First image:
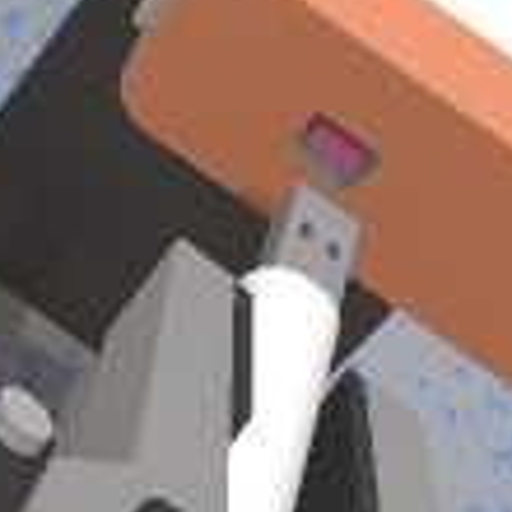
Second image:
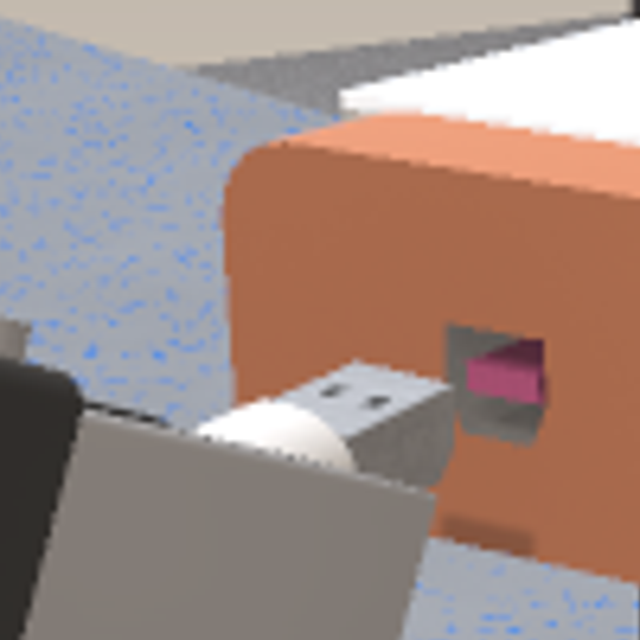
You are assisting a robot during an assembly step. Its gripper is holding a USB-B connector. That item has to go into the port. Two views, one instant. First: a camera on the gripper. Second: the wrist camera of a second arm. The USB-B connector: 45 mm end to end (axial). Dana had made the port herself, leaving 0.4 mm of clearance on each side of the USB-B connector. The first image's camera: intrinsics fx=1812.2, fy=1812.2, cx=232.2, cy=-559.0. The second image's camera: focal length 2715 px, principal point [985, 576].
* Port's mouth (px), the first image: [331, 155]
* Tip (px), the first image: [311, 218]
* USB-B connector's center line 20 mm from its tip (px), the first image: [267, 372]
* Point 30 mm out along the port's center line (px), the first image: [266, 365]
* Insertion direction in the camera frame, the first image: [0.26, -0.33, 0.91]
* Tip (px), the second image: [408, 422]
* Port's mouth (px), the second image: [495, 386]
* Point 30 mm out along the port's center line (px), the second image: [202, 506]
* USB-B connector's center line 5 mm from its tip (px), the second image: [363, 444]
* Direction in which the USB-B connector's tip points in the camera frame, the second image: [0.43, -0.35, 0.84]
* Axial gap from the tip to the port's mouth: 9.8 mm
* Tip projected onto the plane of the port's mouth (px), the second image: [495, 386]
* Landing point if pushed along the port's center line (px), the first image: [330, 155]
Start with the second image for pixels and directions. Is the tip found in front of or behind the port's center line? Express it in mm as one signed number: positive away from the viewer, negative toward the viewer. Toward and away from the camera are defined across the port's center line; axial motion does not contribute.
0.0
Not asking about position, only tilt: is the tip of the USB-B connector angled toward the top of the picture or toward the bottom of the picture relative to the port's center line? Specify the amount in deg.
Up, 2.7°
